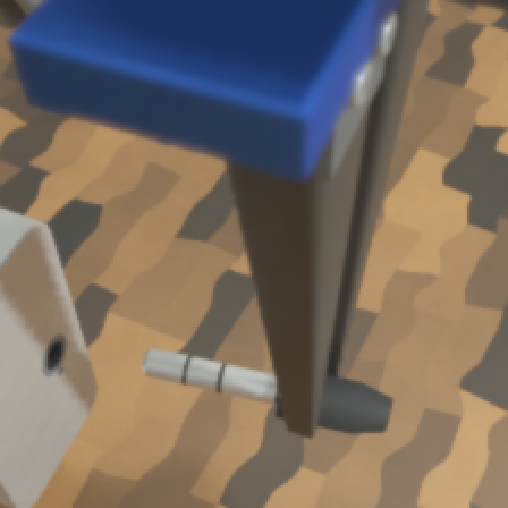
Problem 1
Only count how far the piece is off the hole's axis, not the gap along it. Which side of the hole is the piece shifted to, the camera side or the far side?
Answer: The camera side, 4.5 mm.
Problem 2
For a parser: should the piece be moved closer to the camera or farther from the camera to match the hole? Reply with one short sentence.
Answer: It should be moved farther from the camera.
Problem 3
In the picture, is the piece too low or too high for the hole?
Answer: It's too high in the picture.
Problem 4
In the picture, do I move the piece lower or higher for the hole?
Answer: Move it lower in the picture.
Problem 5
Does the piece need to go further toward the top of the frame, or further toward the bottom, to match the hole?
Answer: Further toward the bottom
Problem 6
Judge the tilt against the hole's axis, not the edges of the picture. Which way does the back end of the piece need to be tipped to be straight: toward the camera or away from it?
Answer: The back end needs to be tipped toward the camera.
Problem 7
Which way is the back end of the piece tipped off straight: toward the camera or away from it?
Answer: The back end is tipped away from the camera.
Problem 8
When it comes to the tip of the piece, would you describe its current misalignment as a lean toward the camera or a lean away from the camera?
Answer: Toward
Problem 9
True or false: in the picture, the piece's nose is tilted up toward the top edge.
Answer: False
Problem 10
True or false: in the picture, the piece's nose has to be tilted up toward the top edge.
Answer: True
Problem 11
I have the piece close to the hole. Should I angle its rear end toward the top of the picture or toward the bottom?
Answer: Bottom
